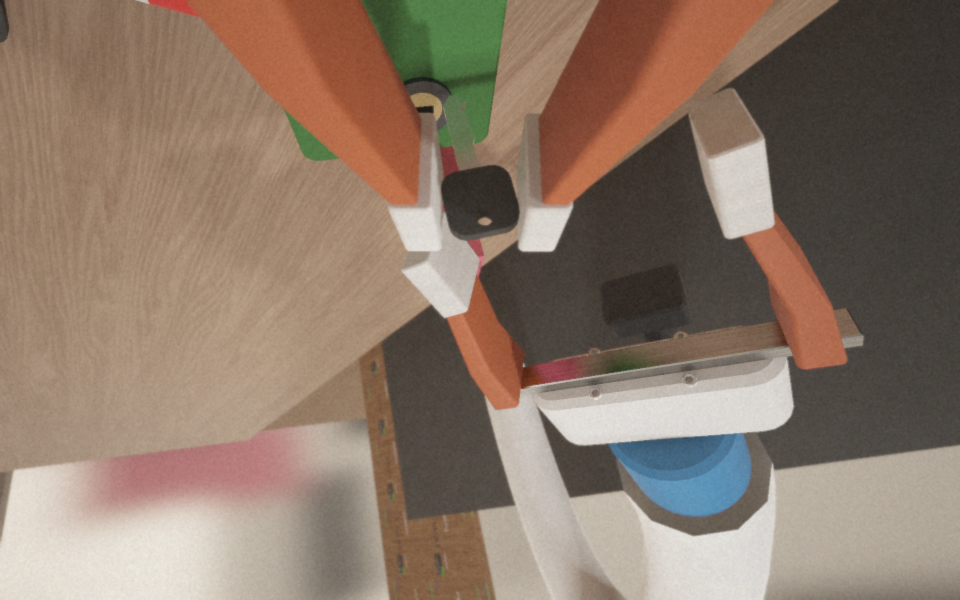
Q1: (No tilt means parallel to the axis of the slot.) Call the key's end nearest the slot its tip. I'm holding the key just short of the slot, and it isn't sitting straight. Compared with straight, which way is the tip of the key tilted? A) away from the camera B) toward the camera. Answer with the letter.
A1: B

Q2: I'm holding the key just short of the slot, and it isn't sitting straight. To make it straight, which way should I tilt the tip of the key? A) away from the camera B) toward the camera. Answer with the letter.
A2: A

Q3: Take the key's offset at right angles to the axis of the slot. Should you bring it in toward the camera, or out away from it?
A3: Out away from it

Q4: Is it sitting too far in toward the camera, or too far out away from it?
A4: Too far in toward the camera

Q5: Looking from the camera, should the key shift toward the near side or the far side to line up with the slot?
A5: Far side

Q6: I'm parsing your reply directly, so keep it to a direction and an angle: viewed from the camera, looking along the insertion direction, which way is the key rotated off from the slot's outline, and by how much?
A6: counterclockwise 7°

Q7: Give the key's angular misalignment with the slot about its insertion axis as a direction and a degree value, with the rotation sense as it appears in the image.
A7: anticlockwise 7 deg

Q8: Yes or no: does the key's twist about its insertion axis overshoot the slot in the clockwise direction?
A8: No

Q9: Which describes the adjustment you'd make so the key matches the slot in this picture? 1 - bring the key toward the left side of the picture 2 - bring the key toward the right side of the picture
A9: 1
